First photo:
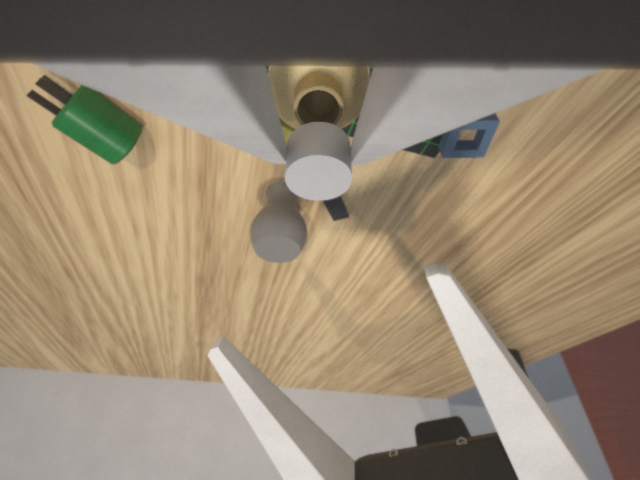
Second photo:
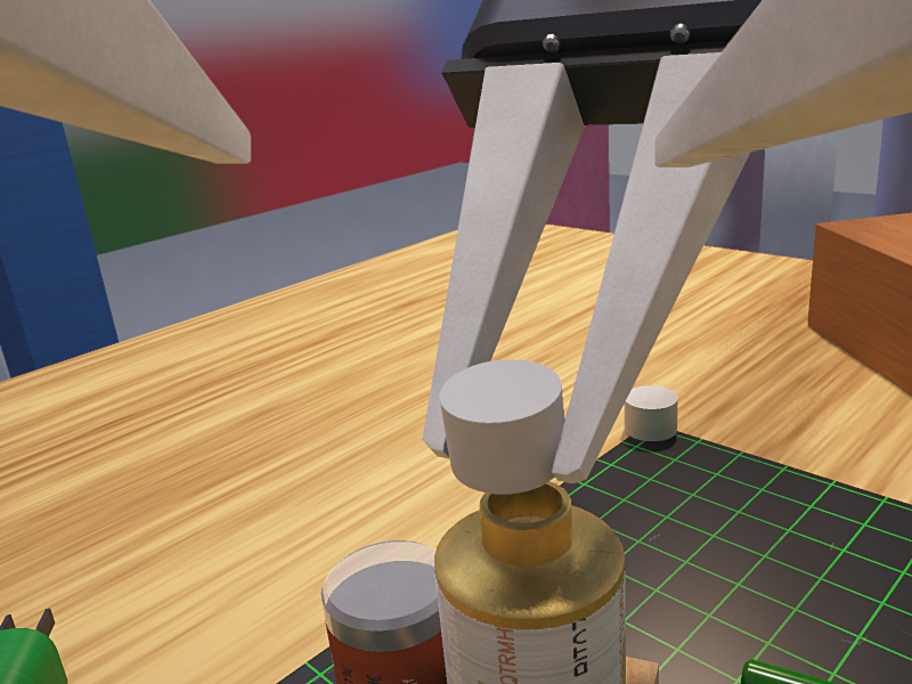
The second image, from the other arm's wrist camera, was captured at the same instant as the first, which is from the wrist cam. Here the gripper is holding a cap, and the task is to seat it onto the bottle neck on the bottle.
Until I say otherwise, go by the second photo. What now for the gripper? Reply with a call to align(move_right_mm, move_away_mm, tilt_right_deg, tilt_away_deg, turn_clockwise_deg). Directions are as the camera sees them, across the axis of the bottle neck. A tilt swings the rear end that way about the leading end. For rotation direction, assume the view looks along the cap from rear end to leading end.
align(3.0, 6.4, 3, 5, 0)
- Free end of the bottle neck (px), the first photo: (318, 109)
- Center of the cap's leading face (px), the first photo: (318, 146)
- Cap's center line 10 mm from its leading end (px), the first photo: (318, 164)
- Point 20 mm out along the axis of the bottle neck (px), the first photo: (318, 139)
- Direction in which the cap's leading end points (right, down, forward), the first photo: [0.00, -0.85, 0.52]
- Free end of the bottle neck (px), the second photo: (524, 501)
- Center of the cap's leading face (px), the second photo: (508, 458)
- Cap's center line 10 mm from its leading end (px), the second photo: (504, 420)
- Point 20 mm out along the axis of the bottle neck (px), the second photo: (520, 425)
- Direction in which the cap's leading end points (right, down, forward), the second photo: [0.13, 0.89, 0.44]
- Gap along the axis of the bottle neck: 15.3 mm
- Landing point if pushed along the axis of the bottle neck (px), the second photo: (512, 517)
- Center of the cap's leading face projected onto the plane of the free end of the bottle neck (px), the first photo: (318, 124)
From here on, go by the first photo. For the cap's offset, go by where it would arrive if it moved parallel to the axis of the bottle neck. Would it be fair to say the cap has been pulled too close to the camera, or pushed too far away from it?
pushed
